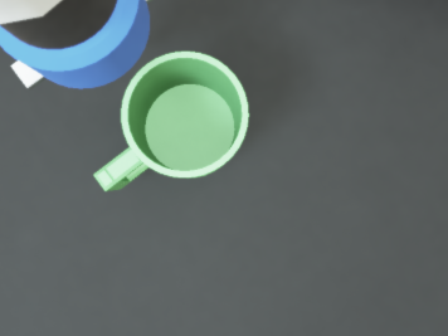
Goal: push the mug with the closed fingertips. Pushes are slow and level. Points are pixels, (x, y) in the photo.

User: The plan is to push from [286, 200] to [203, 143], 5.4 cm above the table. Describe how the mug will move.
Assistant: It slides along with almost no turn.
